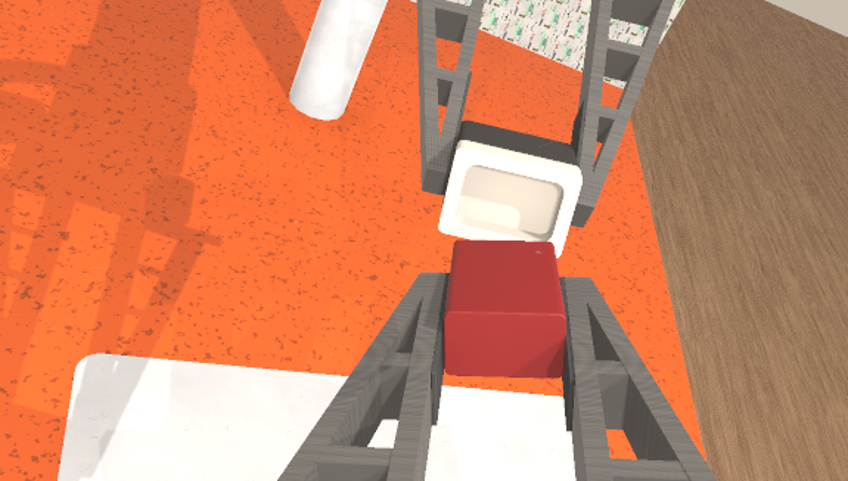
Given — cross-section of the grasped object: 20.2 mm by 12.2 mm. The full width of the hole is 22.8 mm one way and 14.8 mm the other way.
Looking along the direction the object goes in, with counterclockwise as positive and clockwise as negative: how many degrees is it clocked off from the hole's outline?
12.8°

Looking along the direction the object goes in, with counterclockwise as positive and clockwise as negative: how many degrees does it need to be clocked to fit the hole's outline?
-12.8°

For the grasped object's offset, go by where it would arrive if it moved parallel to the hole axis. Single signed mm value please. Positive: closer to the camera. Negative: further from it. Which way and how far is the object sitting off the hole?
-5

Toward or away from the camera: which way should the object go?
Toward the camera

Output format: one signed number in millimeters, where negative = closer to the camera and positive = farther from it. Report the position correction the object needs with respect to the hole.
-5

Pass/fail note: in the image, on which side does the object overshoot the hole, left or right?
Left

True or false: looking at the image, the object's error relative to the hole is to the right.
False
